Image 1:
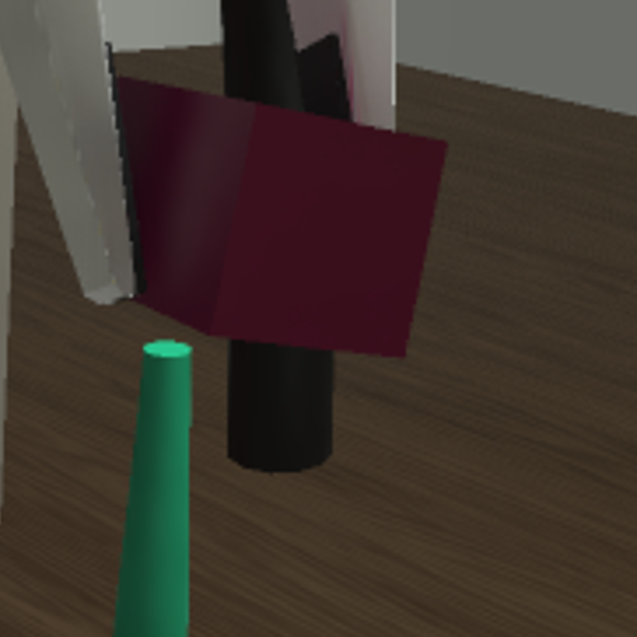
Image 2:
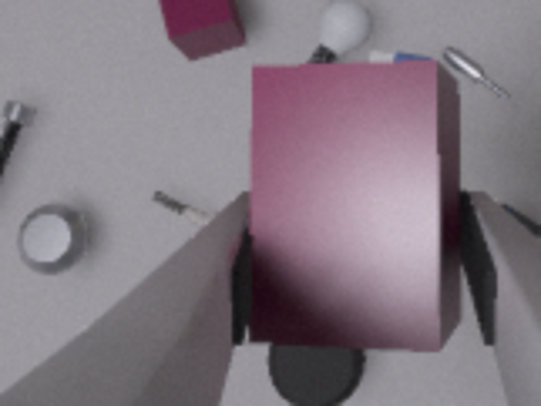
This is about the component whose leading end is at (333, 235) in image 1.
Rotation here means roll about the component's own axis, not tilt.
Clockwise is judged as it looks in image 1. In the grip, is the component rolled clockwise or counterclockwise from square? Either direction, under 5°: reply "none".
clockwise
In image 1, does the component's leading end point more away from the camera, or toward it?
toward
